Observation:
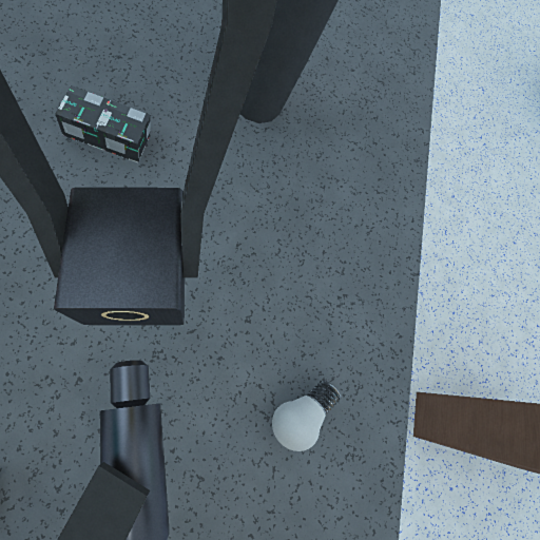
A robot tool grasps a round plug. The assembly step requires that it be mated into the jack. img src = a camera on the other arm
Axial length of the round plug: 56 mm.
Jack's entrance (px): [125, 315]
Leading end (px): [129, 362]
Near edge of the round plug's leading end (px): [129, 360]
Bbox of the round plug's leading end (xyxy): [115, 360, 142, 364]
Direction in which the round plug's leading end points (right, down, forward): [-0.11, -0.93, 0.35]
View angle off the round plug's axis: 83°
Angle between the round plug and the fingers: 34°
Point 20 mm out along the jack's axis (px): [121, 376]
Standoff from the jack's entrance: 15.5 mm
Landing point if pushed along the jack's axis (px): [132, 316]

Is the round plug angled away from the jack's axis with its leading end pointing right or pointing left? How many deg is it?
Left, 6°

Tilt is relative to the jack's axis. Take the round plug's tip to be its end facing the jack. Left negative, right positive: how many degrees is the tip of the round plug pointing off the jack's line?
-6°

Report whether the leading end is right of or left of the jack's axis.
Right
